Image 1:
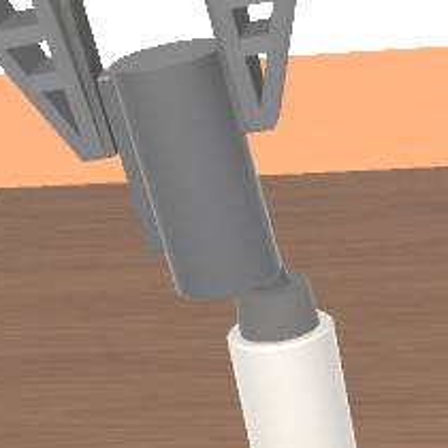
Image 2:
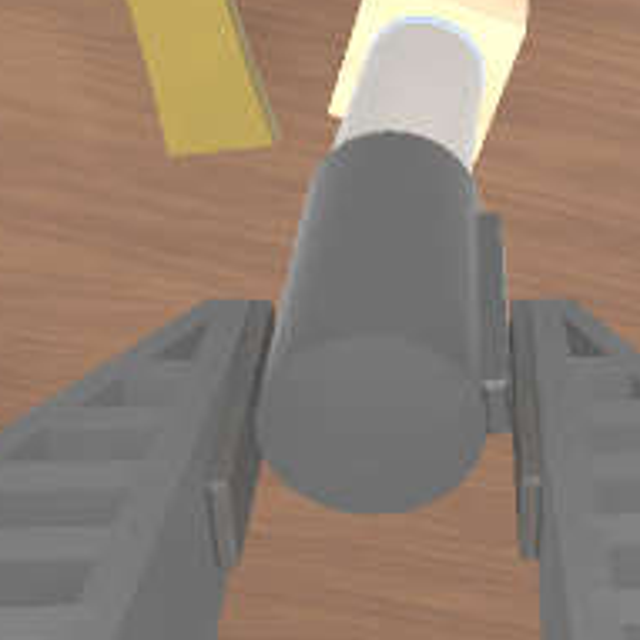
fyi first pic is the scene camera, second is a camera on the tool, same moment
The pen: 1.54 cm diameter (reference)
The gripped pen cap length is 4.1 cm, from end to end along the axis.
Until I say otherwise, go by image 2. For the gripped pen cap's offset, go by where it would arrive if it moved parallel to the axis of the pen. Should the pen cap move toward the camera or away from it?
away
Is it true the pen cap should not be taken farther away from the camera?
No
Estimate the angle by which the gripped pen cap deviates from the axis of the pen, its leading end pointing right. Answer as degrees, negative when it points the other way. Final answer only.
-3.5
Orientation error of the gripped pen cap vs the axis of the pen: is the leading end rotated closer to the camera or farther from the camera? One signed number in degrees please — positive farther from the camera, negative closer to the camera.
1.4
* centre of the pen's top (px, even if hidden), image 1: x=265, y=253
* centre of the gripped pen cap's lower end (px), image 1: x=229, y=279
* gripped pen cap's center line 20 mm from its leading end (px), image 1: x=199, y=172
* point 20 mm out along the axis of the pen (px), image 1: x=244, y=149
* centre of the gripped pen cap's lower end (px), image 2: x=394, y=208
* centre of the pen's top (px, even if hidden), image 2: x=364, y=317
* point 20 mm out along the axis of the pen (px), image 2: x=339, y=419
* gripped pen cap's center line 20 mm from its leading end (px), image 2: x=385, y=301
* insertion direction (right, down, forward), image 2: [-0.04, -0.55, 0.84]
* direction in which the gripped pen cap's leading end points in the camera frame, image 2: [-0.11, -0.54, 0.83]
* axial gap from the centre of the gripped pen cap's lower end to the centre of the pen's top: 1 mm
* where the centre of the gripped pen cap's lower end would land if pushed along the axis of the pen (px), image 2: x=396, y=203
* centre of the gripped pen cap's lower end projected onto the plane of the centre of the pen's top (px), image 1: x=231, y=285
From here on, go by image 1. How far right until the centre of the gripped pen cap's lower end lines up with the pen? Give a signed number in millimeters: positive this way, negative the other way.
7
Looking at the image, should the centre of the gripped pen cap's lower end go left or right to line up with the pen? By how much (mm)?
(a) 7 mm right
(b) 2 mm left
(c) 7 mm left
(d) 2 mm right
a
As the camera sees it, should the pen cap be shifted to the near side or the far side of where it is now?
the far side
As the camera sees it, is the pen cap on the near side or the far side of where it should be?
the near side
